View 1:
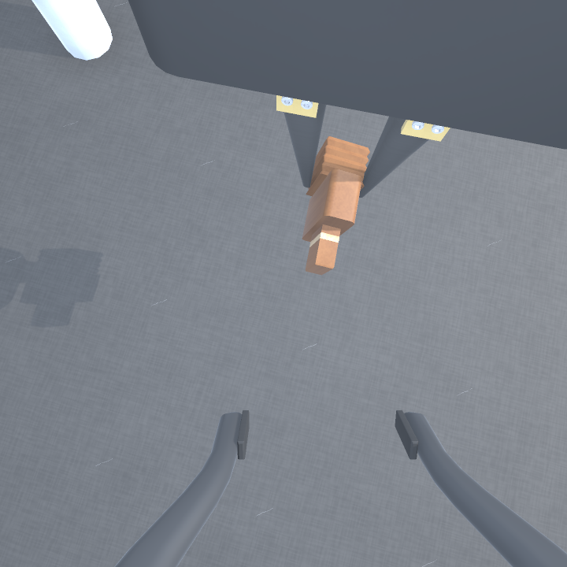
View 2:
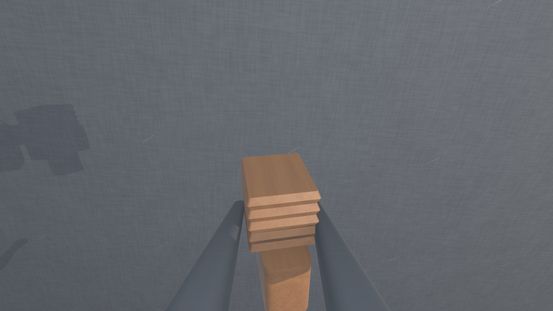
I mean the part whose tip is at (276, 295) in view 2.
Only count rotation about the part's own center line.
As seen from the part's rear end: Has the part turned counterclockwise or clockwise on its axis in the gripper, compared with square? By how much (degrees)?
10.4° counterclockwise
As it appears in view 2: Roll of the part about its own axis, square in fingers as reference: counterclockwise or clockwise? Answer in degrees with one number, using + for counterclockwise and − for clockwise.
10.4
